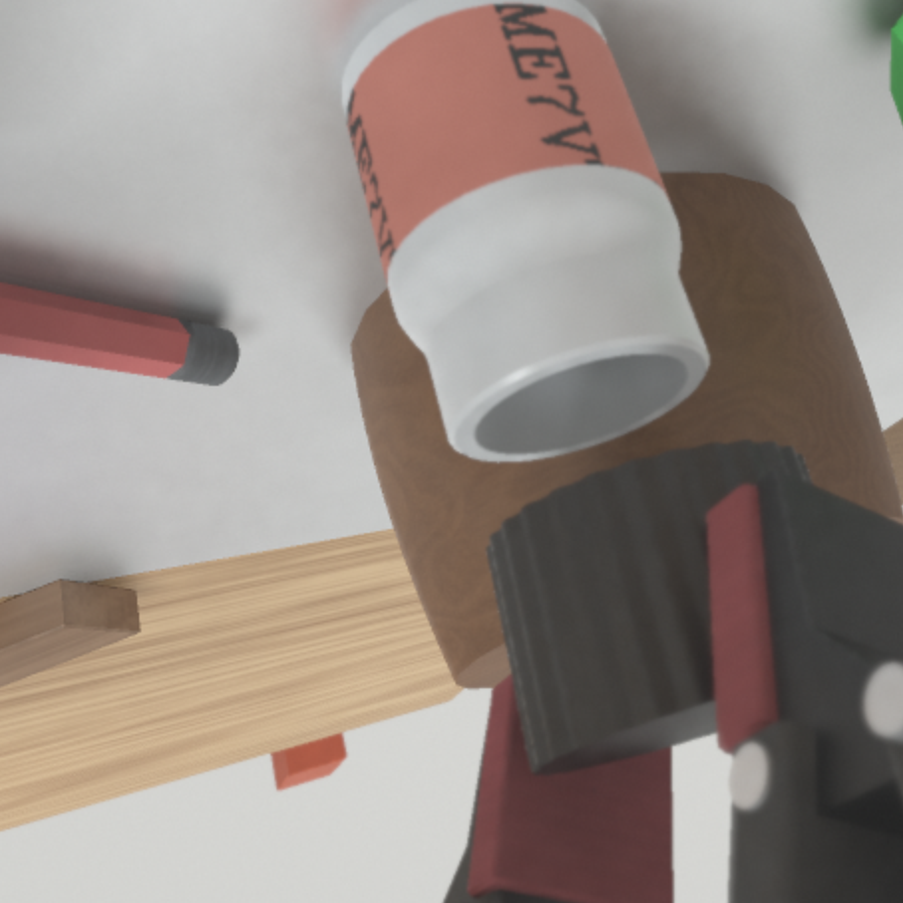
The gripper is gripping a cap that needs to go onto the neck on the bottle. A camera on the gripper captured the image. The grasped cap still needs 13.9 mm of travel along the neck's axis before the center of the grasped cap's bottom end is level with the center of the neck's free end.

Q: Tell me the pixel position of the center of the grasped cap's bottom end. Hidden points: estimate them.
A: (648, 511)
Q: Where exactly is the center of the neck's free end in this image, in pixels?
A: (583, 407)
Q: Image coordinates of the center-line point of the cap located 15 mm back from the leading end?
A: (684, 636)
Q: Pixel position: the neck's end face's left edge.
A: (458, 449)
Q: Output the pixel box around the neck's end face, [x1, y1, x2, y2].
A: [454, 344, 706, 461]
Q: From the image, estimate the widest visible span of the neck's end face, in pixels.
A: 261
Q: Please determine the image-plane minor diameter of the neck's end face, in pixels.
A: 89
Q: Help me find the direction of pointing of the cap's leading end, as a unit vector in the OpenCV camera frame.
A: [-0.27, -0.85, 0.44]
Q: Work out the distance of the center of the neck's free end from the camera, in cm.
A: 12.2 cm
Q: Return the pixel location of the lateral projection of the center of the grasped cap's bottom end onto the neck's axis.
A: (618, 515)
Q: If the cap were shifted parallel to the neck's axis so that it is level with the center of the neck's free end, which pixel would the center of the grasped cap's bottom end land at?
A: (613, 406)
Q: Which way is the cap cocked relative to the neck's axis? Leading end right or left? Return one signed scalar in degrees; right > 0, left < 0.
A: 3
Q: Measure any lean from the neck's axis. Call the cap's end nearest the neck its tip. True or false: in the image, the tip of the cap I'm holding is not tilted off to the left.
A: True
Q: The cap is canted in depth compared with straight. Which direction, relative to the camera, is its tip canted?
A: Away from the camera
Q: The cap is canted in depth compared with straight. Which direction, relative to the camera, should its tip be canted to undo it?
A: Toward the camera
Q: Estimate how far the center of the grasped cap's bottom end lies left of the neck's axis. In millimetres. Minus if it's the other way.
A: -3.5
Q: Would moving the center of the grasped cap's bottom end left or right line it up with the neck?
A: Left
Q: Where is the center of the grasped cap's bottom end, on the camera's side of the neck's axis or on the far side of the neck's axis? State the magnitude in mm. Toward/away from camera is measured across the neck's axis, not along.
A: 3.1 mm to the far side
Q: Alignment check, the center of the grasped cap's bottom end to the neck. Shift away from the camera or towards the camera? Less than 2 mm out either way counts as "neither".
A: Towards
